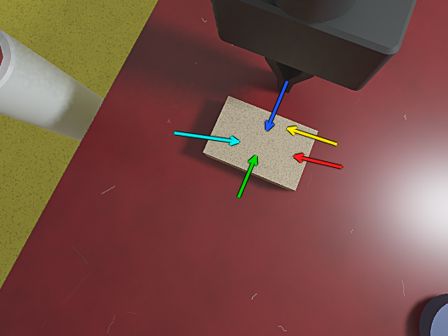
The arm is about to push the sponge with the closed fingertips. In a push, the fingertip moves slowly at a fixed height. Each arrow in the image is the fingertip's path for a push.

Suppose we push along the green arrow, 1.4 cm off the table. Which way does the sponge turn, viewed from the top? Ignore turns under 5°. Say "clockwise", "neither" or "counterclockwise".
neither
